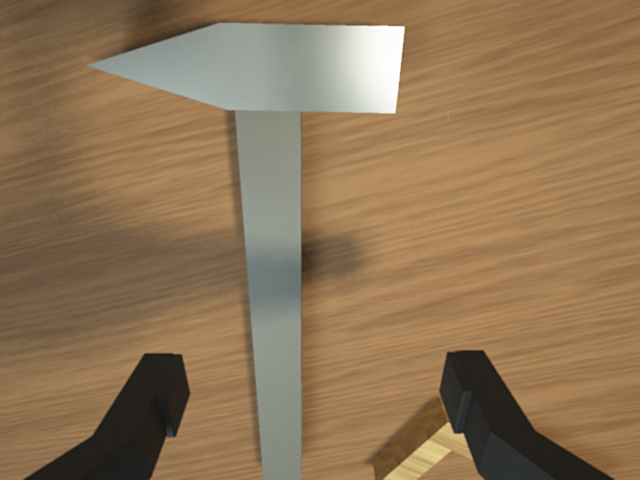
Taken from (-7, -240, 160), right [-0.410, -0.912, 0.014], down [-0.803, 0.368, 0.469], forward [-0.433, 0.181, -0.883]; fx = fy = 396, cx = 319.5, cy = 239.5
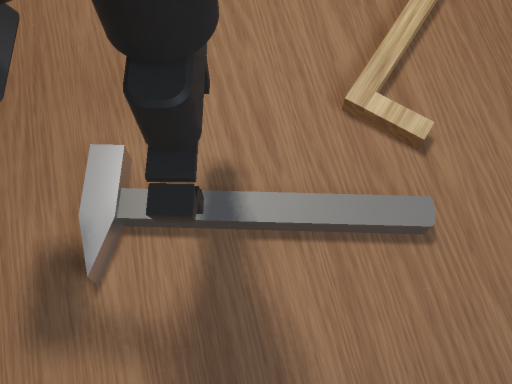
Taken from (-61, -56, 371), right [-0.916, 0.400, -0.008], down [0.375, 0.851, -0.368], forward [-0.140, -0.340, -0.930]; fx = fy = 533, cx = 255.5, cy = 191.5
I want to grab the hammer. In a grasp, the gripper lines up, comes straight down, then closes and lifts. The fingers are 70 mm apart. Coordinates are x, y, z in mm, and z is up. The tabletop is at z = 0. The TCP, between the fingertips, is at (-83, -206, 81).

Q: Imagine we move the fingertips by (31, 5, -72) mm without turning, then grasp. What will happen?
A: It's held firmly, and lifts cleanly.

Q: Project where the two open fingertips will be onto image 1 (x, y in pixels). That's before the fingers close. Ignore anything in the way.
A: (182, 188) and (356, 188)

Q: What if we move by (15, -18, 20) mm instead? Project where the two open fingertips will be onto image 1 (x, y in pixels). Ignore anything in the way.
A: (192, 374) and (533, 370)

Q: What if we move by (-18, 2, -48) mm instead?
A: (241, 311) and (416, 310)

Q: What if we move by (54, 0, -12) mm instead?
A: (78, 189) and (367, 188)

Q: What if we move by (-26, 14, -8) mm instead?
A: (201, 421) and (416, 418)

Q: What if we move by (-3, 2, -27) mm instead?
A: (210, 321) and (417, 319)
